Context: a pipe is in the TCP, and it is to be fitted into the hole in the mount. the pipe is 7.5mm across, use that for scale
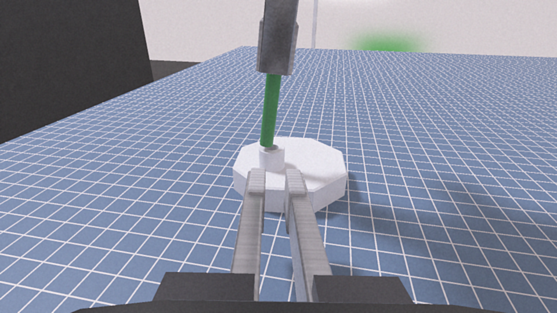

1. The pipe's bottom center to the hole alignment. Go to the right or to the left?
Right

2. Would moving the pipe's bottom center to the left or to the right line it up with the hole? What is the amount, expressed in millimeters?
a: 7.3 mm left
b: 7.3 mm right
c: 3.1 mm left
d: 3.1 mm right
d
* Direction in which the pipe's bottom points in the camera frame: [-0.12, 0.86, 0.49]

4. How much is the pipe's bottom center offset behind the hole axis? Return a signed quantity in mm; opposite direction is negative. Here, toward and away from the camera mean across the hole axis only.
-2.2
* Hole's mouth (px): [271, 147]
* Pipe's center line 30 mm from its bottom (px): [272, 91]
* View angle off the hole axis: 64 degrees

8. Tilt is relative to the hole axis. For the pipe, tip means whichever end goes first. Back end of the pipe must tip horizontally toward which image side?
Left
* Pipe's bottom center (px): [266, 144]
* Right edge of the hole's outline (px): [278, 147]
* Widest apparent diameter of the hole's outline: 14 px
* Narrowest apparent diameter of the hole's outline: 6 px
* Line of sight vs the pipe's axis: 63 degrees
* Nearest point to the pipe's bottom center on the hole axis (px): [271, 142]
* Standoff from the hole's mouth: 2.9 mm
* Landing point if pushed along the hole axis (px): [266, 148]
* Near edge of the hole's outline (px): [271, 150]
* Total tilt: 7 degrees
